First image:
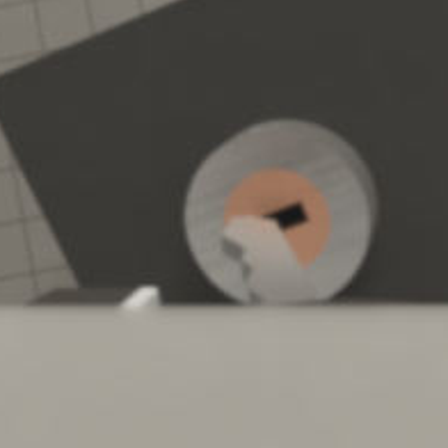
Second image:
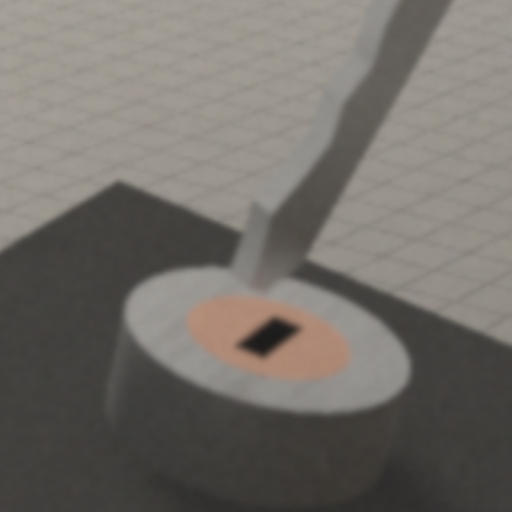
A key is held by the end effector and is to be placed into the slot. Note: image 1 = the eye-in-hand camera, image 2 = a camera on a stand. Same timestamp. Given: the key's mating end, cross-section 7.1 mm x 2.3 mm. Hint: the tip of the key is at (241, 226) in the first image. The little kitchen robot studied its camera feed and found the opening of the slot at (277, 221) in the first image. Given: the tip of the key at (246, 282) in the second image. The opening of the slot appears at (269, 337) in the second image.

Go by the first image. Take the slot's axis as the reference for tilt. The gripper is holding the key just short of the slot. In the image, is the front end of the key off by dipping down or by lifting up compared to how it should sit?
up

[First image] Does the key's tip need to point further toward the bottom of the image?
Yes

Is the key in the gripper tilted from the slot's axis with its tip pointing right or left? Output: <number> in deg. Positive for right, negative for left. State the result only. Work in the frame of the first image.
-19.3

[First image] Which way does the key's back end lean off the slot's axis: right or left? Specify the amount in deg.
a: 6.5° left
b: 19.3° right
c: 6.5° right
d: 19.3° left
b

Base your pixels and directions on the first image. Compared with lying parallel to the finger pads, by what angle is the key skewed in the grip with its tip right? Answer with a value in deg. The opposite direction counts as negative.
-19.5

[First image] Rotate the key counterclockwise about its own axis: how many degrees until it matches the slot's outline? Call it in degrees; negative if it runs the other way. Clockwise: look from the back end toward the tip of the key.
21.4

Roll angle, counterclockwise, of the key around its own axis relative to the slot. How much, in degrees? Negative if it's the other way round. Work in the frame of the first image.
-21.4

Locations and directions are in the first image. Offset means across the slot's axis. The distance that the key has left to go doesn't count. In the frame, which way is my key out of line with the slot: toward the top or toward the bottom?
top
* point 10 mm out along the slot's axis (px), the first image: (261, 240)
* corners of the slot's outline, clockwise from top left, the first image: (244, 222), (300, 200), (309, 220), (254, 243)
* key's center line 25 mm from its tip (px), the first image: (274, 293)
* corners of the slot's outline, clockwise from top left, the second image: (232, 346), (274, 315), (304, 328), (263, 360)
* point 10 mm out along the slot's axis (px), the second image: (296, 224)
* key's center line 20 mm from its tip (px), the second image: (373, 58)
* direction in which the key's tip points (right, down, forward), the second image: [-0.52, 0.82, 0.26]
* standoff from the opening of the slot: 0.51 cm
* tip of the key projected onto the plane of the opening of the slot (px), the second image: (233, 340)
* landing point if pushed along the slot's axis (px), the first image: (250, 216)

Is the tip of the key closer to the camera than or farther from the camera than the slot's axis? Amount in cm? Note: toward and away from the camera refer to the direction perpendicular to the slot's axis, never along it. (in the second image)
closer, 0.20 cm

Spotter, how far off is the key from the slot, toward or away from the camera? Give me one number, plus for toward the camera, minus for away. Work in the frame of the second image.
+2.0 mm

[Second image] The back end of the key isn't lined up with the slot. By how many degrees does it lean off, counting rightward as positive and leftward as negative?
+15.8°
